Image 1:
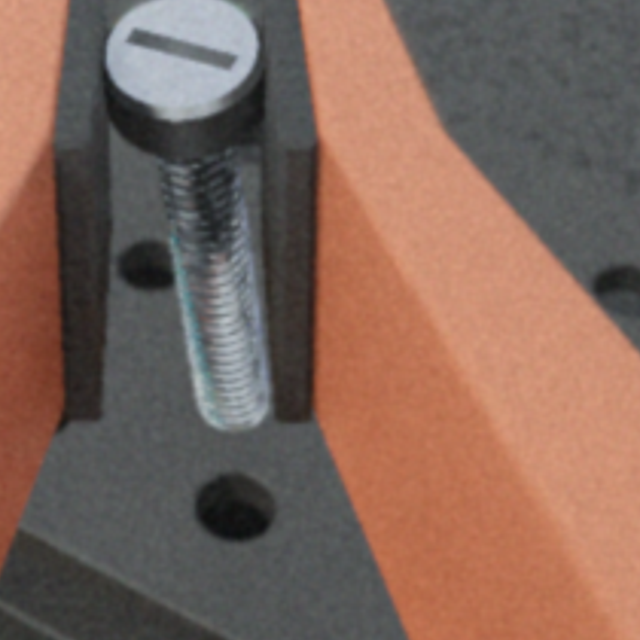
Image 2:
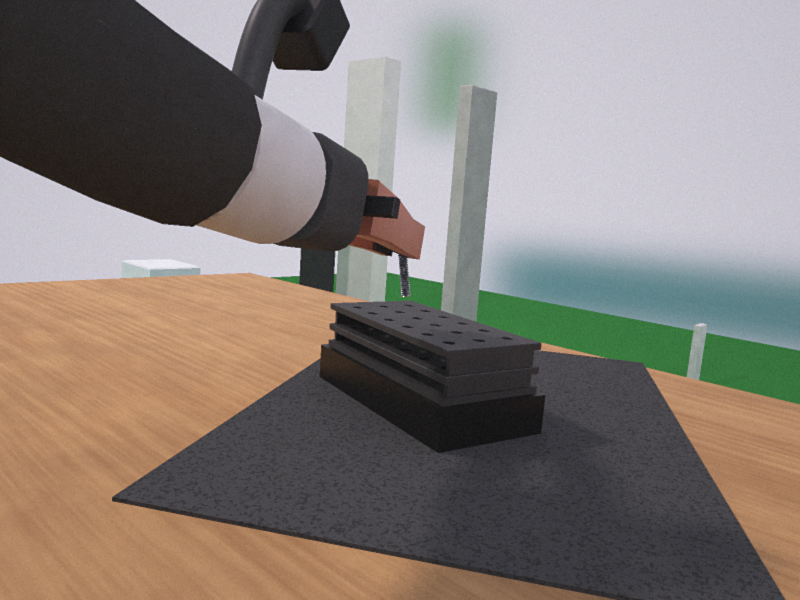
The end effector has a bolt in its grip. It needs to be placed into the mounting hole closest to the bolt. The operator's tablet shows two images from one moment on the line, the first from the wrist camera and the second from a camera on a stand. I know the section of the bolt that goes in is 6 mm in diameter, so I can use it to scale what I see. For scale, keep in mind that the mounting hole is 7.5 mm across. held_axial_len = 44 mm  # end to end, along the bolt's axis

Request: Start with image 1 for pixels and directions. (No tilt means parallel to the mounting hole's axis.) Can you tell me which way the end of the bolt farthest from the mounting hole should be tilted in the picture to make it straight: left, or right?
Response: Right
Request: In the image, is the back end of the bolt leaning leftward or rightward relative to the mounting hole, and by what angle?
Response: Leftward, 5°
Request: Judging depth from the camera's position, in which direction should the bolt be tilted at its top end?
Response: Away from the camera's position
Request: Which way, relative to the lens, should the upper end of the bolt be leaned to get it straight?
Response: Away from the lens
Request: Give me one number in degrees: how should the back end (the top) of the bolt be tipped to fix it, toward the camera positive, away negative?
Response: -8°
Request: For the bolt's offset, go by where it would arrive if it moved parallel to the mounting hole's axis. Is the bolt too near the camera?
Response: Yes
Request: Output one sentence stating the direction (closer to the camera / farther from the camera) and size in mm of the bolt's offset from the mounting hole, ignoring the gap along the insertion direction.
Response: The bolt is 5 mm closer to the camera.
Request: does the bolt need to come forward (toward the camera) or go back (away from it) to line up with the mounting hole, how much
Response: back, 5 mm
